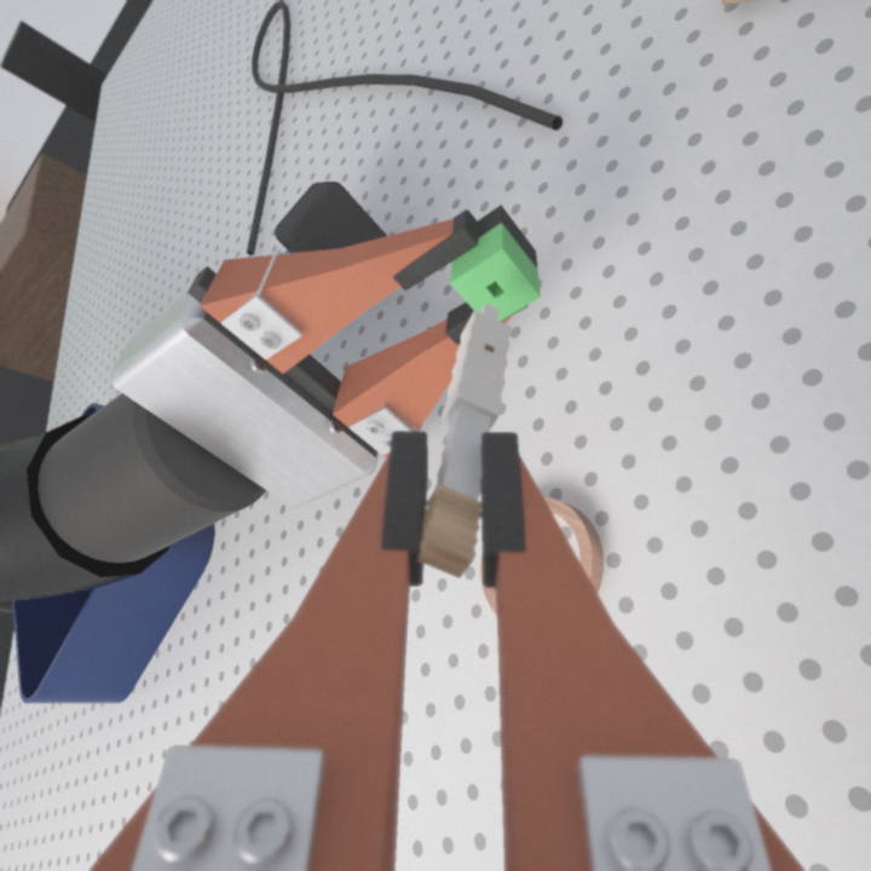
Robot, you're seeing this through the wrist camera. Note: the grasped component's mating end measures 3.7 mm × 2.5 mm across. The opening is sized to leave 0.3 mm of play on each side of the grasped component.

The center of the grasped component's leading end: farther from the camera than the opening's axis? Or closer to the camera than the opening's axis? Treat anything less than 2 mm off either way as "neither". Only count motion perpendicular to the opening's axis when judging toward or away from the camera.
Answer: Closer

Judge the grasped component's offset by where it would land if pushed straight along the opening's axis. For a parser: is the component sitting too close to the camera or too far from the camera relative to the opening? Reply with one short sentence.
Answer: It is too close to the camera.

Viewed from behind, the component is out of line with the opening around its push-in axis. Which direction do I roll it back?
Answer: Clockwise

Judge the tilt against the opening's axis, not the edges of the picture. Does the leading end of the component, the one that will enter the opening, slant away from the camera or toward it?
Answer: away

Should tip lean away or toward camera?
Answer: toward

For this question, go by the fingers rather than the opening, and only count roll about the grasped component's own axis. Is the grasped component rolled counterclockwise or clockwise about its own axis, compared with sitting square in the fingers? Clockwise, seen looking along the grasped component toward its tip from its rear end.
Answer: Clockwise

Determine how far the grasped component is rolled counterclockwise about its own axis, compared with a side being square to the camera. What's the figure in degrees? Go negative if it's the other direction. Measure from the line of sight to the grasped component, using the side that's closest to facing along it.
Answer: -17

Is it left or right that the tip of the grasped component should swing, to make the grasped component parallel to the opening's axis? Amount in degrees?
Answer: 5° left

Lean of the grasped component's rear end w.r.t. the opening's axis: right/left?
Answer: Left

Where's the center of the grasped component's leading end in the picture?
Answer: [490, 309]

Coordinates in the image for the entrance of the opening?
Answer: [495, 290]

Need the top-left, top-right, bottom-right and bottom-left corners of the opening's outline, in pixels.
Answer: [486, 287], [495, 281], [505, 292], [495, 298]

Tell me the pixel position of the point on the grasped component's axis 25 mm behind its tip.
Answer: [480, 362]

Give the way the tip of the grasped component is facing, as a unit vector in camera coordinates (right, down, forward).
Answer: [0.15, -0.62, 0.77]

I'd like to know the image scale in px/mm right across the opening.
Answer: 3.9

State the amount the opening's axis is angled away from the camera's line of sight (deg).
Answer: 34

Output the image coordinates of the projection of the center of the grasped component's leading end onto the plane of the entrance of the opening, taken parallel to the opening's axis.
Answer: [490, 282]

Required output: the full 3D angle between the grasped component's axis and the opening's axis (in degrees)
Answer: 10
